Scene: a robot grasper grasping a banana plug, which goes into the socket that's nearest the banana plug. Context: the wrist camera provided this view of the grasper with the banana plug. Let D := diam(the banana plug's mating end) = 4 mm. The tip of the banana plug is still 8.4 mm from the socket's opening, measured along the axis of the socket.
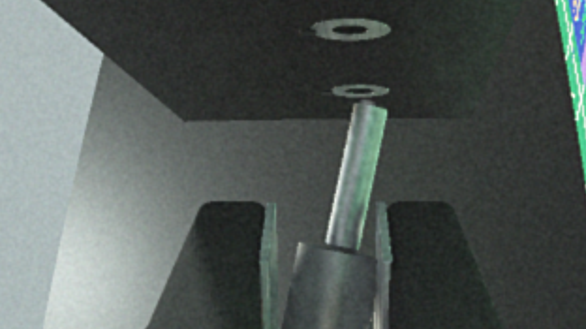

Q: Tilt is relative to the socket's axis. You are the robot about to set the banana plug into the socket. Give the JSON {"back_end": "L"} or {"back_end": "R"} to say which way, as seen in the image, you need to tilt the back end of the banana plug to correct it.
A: {"back_end": "R"}
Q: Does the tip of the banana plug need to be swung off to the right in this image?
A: No.
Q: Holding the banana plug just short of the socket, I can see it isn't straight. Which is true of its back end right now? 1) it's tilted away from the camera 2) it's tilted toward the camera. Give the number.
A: 1
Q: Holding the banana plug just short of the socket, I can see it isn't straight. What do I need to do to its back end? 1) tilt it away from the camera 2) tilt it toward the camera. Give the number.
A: 2
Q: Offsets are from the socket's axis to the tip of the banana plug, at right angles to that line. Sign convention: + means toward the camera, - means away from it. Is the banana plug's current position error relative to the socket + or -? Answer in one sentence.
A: The error is -.
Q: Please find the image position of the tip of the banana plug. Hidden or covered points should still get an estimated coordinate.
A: (371, 102)
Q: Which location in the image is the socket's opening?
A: (350, 29)
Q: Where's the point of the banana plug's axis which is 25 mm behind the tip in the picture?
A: (329, 308)
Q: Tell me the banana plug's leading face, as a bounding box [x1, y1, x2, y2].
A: [360, 99, 383, 105]
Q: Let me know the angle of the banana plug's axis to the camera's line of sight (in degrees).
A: 83.5°
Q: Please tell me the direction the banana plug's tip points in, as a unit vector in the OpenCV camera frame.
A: [0.20, -0.98, -0.03]
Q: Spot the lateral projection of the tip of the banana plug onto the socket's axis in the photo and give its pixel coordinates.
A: (350, 99)
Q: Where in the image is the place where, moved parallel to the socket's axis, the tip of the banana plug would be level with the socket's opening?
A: (371, 34)
